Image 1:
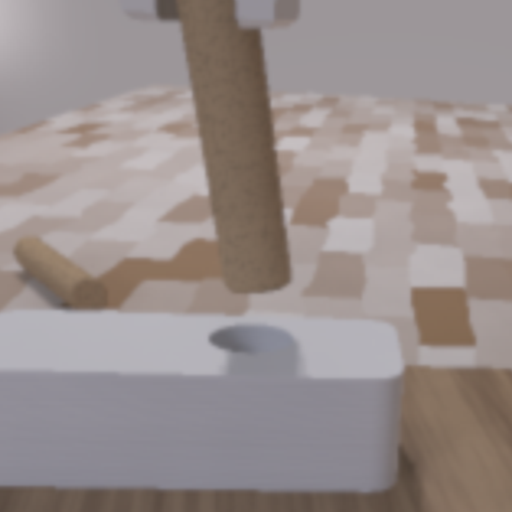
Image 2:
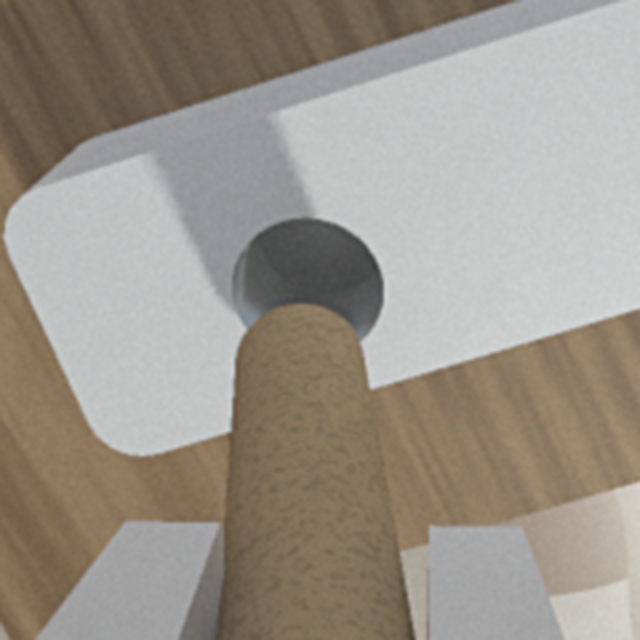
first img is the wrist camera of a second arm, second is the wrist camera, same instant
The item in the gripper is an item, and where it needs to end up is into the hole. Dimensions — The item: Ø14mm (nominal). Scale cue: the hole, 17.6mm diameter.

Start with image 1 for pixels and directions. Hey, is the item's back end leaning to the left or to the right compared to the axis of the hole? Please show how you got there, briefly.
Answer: Leading end at [259, 286]
30 mm back along its center line: [235, 125]
If it were straight, that would be at [254, 125]
The difference has a component of 18.8 px to the left
At about 5.4 px/mm, that's 18.8 / 5.4 = 3.5 mm
Its back end leans asin(3.5 / 30) = 7° that way, so its leading end points to the right
Final answer: left
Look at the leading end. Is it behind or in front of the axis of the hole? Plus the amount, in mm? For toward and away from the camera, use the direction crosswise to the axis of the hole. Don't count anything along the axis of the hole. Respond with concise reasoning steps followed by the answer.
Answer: Image 1: leading end at [259, 286], hole at [251, 338]
Image 2: leading end at [300, 361], hole at [308, 290]
Let g be the gap along the axis, d the offset away from image 1's camera, and s the offset to the right in image 1
s ≈ 2.0 mm
In image 1 it looks 10.4 mm out along the axis: 0.94 g + 0.33 d = 10.4
In image 2 it looks 1.2 mm across the axis (right is positive): 0.63 d - 0.77 s = 1.2
Solving: g = 9.5 mm, d = 4.3 mm
Final answer: behind, 4.3 mm
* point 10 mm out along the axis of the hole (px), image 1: [249, 289]
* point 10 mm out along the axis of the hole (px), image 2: [299, 322]
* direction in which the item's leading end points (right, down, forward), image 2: [-0.16, -0.34, 0.93]
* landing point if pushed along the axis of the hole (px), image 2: [308, 328]
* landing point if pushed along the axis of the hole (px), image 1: [260, 331]
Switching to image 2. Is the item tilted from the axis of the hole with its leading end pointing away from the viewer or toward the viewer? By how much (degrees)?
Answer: away, 2 deg
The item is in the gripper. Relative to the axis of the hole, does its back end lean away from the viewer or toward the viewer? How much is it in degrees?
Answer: toward, 2 deg
